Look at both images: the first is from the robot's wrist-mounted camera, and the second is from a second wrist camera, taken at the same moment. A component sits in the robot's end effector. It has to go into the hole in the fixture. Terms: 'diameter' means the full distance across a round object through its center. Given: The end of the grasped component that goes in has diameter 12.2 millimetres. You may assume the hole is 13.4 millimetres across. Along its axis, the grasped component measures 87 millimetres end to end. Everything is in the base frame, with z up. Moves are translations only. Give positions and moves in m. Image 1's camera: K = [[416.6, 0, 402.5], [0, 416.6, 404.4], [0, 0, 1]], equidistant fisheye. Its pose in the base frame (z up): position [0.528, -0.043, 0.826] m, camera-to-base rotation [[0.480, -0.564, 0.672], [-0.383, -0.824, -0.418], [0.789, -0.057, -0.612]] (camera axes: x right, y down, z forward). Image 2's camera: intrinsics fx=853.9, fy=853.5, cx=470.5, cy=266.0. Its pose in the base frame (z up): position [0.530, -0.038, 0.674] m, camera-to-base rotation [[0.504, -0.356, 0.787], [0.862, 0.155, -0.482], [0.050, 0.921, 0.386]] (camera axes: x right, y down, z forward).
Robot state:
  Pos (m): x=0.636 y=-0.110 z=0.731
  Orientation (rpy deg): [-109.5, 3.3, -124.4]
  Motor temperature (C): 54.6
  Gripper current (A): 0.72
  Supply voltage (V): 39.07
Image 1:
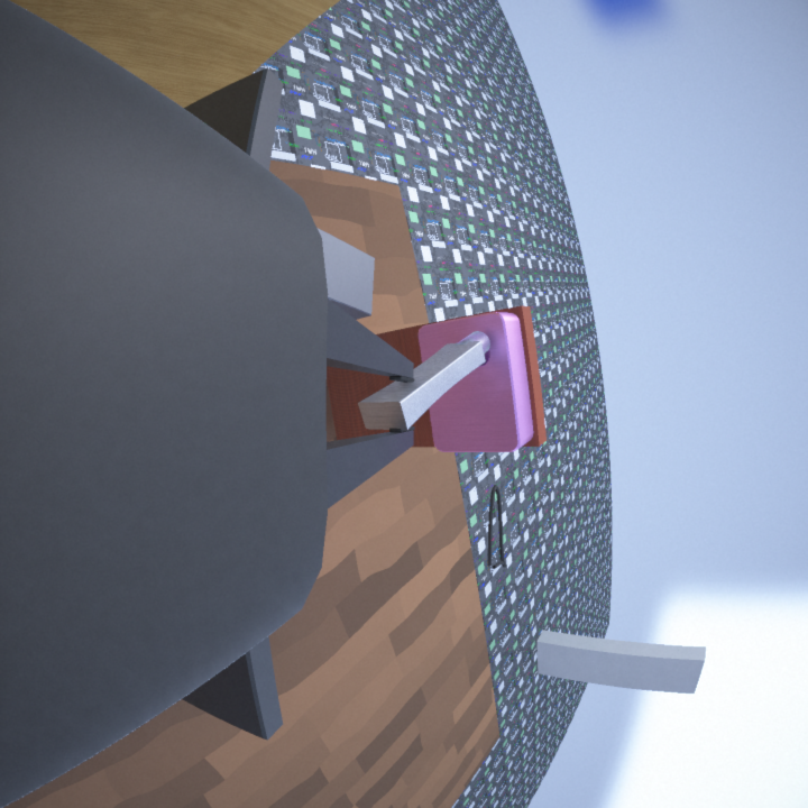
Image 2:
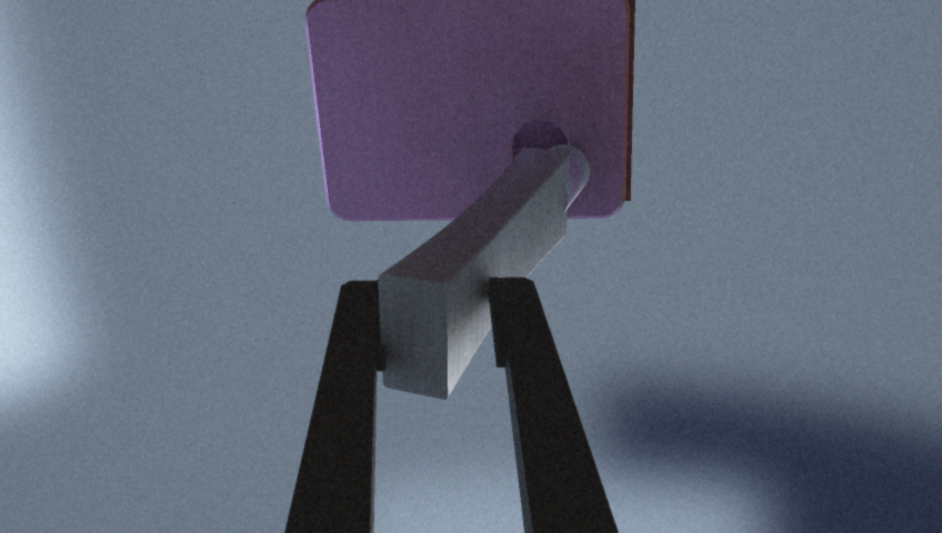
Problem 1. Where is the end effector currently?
x=0.636 y=-0.110 z=0.731
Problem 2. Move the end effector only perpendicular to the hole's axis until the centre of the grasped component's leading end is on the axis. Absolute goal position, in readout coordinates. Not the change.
x=0.634 y=-0.115 z=0.727
